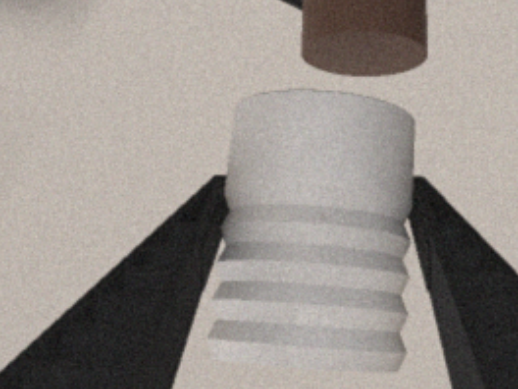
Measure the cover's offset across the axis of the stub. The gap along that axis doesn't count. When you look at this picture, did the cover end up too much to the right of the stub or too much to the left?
left
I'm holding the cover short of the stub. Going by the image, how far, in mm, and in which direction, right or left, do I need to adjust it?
7.2 mm, right
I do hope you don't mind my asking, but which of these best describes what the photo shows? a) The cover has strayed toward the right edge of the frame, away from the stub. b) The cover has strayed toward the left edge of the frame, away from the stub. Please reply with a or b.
b
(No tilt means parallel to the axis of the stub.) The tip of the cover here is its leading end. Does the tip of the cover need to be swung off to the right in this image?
No.
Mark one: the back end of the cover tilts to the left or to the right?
left
